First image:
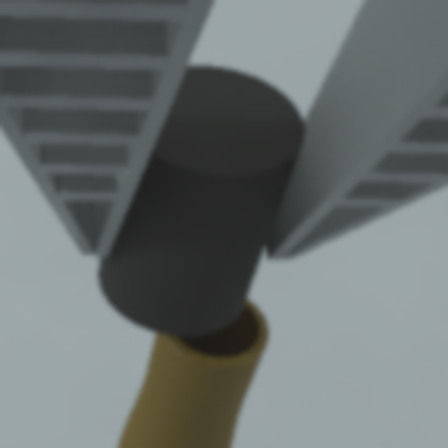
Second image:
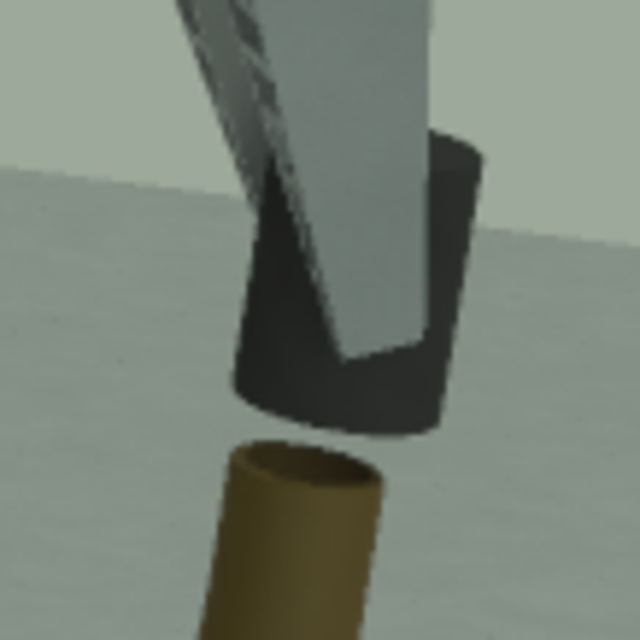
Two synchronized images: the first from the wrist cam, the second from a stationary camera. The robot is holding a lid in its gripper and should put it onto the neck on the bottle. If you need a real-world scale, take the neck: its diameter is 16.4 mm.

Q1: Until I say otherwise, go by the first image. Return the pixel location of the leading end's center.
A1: (171, 280)

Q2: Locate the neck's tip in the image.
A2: (215, 323)

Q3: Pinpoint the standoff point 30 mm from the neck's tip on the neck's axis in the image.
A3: (268, 161)

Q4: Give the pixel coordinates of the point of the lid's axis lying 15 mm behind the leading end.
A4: (192, 202)

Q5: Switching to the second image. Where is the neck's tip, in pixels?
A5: (307, 464)

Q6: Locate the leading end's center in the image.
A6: (335, 404)

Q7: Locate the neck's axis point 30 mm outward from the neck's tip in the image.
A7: (353, 184)

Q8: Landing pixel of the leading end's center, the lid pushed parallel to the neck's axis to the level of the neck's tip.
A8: (328, 448)

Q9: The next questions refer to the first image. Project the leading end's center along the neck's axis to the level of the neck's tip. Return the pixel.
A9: (166, 302)

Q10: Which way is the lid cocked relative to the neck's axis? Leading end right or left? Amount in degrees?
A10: 0 deg

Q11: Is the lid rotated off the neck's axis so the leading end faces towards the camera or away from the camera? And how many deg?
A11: 0 deg

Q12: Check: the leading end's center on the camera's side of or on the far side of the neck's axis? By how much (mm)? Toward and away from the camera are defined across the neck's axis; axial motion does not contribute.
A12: far side, 1.5 mm

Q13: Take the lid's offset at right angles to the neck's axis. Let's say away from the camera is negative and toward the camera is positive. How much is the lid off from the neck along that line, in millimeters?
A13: -1.5 mm
